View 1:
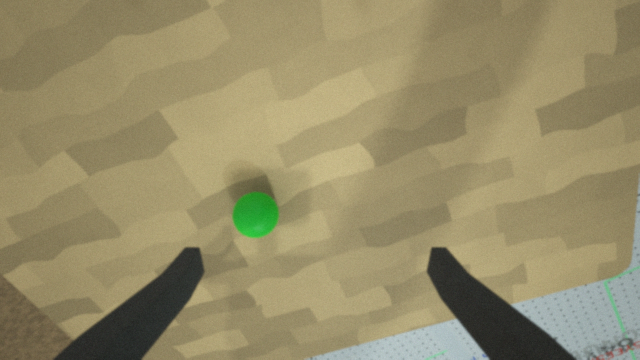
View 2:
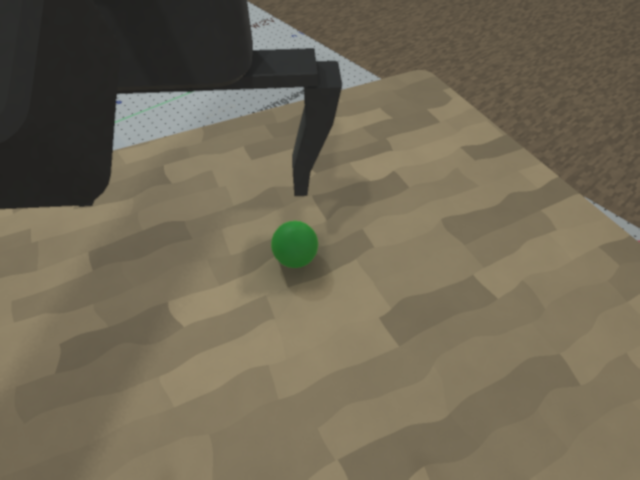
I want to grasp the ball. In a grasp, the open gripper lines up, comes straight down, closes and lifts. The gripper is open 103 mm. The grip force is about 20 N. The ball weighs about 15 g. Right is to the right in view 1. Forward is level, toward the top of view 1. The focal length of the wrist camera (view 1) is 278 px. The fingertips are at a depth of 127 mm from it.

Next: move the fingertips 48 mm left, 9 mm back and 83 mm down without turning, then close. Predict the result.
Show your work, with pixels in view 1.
Open fingertips: (181, 195) and (321, 195)
Their height above the table: 25 mm
Way in: clear.
The fingers overlap it by 4 mm from their tips.
They meet a corner or a slope.
That's too steep for friction to hold.
Answer: It slips out as the fingers close.
